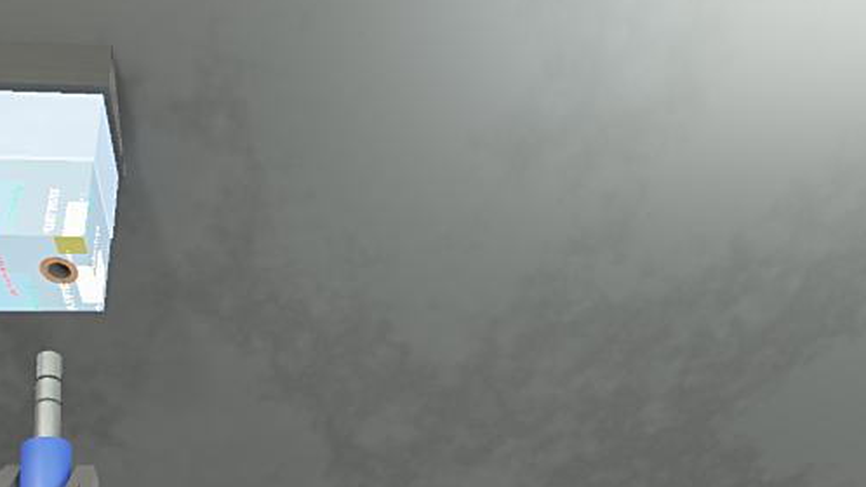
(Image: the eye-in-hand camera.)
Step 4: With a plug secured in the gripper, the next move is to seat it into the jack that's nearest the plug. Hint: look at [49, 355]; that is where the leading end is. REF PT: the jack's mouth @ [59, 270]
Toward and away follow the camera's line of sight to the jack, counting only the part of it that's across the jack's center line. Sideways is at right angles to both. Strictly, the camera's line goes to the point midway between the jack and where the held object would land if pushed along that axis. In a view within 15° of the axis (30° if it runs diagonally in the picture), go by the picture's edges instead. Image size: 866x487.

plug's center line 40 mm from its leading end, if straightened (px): [30, 484]

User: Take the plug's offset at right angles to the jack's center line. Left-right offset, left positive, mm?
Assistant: -1 mm

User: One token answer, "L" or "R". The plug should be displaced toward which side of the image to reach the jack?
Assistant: L

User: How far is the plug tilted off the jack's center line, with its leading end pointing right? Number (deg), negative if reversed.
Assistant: -5.0

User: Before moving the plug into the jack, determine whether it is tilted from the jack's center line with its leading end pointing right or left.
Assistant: left
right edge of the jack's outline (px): [71, 273]
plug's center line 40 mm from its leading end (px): [45, 482]
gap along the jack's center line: 33 mm
